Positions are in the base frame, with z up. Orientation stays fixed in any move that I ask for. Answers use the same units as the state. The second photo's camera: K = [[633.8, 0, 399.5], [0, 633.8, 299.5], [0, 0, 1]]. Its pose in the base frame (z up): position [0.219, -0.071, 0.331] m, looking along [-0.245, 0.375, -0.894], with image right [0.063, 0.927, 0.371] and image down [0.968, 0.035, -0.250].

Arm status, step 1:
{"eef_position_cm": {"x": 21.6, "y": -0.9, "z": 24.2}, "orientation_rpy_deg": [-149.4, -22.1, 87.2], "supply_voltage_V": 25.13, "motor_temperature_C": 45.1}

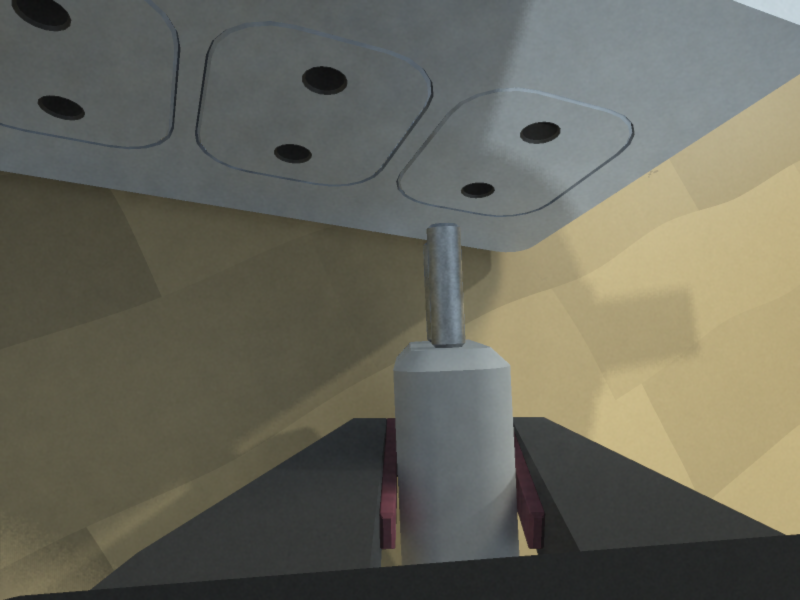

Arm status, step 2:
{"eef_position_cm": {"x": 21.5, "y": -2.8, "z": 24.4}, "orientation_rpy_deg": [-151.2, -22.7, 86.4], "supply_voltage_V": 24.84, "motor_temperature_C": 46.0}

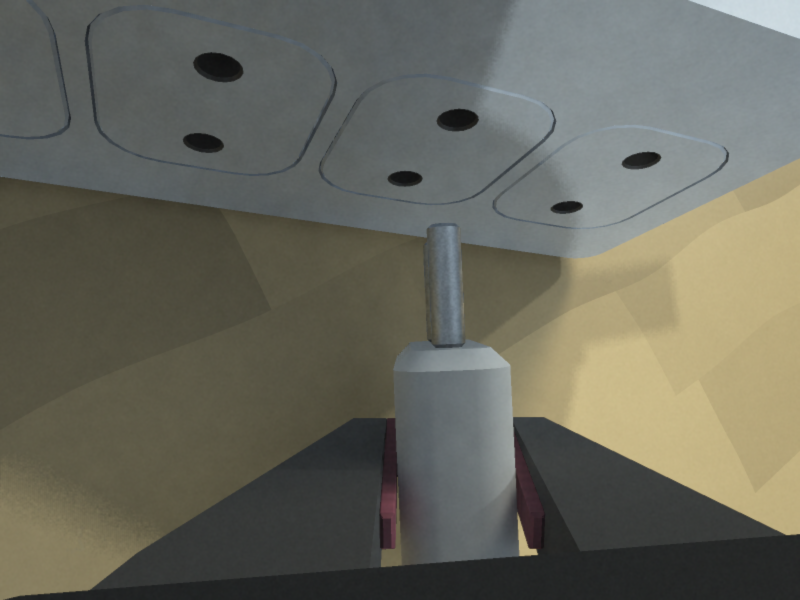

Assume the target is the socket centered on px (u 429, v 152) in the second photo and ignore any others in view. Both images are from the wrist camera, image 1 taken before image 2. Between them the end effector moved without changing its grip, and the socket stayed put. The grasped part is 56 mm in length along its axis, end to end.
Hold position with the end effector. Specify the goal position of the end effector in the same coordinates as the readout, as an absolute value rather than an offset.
{"x": 21.5, "y": -2.8, "z": 24.4}
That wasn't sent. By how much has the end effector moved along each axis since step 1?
{"x": -0.1, "y": -1.9, "z": 0.2}
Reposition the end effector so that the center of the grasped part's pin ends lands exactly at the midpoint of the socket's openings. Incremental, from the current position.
{"x": -1.3, "y": -0.1, "z": 0.0}
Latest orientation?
[-151.2, -22.7, 86.4]
